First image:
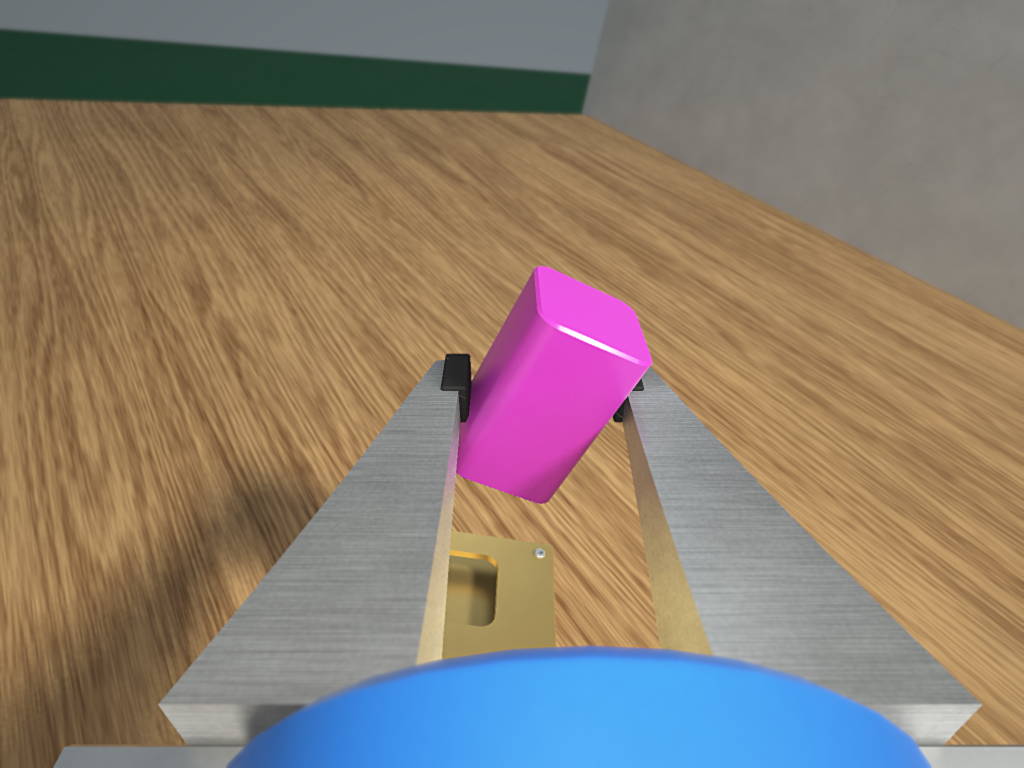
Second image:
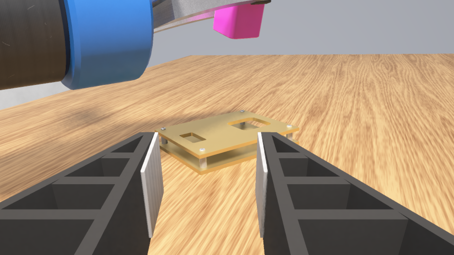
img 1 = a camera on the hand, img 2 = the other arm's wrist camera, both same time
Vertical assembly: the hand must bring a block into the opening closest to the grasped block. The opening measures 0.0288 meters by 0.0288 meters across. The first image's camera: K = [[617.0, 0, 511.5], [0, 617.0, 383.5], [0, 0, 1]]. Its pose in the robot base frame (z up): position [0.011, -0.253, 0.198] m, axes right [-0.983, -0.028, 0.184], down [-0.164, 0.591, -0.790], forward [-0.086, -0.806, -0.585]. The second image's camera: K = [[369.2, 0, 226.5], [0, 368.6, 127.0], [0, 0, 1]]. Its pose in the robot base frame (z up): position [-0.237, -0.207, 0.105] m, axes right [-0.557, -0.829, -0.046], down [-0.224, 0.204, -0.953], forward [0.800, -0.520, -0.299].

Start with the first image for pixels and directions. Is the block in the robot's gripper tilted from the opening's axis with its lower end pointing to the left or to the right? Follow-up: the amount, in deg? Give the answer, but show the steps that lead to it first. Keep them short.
Lower end at (500, 454)
30 mm back along its center line: (556, 367)
If it were straight, that would be at (523, 360)
The difference has a component of 34.6 px to the right
At about 4.3 px/mm, that's 34.6 / 4.3 = 8.0 mm
Its rear end leans asin(8.0 / 30) = 15° that way, so its lower end points to the left
Final answer: Left, 15°
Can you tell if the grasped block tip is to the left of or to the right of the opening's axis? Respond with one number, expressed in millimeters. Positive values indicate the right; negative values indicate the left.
4.2
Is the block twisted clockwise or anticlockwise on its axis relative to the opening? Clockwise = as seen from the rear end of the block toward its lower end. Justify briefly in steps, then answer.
Across its lower end, its midline runs from (453, 436) to (545, 470)
Matched to the opening, that would run from (453, 435) to (545, 471)
So it's rolled about 2° anticlockwise
Final answer: Anticlockwise
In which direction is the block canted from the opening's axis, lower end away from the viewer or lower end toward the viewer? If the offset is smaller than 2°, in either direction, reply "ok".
Toward
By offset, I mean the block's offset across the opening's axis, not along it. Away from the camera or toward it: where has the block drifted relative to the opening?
Toward it
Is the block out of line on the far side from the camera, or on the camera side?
On the camera side, 11.6 mm.
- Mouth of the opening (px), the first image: (456, 585)
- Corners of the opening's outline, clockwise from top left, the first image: (420, 545), (499, 556), (495, 628), (407, 616)
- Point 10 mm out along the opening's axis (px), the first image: (460, 567)
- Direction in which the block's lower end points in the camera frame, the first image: [-0.44, 0.73, 0.51]
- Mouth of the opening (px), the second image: (248, 123)
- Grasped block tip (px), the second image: (235, 33)
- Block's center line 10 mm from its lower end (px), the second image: (237, 19)
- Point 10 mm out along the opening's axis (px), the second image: (248, 111)
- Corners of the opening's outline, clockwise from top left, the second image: (225, 123), (252, 116), (273, 123), (245, 131)
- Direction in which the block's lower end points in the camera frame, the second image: [-0.13, 0.86, 0.49]
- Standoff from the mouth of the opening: 74.4 mm
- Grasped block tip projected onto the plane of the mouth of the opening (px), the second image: (239, 127)
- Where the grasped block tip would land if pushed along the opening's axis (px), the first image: (461, 617)
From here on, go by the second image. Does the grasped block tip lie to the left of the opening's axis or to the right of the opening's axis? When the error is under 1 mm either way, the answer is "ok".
Left
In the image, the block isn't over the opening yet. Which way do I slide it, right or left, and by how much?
Right, 7.9 mm
